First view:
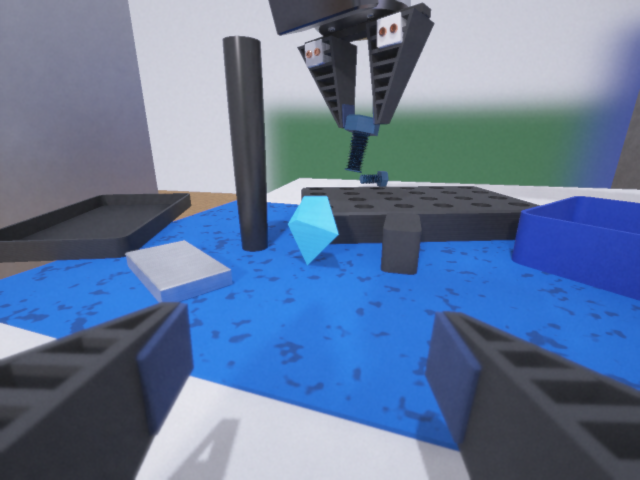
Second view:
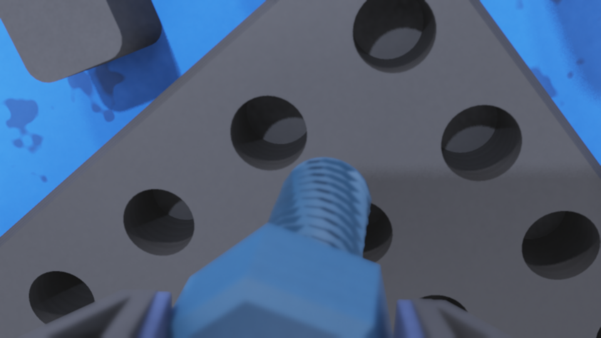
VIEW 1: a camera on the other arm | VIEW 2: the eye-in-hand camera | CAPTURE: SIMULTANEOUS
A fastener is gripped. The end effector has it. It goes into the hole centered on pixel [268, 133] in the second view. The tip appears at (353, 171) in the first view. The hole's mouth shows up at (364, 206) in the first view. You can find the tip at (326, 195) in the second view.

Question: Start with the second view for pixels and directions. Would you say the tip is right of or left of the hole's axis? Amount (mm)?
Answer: right, 14.5 mm
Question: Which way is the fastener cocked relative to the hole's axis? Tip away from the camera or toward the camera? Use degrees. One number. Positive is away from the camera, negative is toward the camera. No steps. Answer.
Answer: -11
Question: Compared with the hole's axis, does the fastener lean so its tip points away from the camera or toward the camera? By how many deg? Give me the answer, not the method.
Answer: toward, 11°
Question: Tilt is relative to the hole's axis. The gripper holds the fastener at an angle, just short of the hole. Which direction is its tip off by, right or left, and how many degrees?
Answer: Right, 3 degrees
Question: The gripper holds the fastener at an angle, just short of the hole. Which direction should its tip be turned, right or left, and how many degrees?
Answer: Left, 3 degrees
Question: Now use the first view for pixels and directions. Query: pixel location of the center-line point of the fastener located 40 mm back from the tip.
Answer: (363, 122)
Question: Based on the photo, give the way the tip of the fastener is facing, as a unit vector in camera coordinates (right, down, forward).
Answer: [-0.18, 0.95, 0.24]
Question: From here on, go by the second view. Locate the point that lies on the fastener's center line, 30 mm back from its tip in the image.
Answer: (295, 306)
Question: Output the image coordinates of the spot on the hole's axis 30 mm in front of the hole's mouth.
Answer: (246, 177)
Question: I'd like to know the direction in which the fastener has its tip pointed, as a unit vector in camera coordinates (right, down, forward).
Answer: [0.18, -0.46, 0.87]
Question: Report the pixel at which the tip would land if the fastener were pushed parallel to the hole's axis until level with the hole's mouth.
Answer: (331, 150)
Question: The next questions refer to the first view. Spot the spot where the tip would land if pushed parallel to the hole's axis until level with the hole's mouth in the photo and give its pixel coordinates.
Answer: (352, 203)
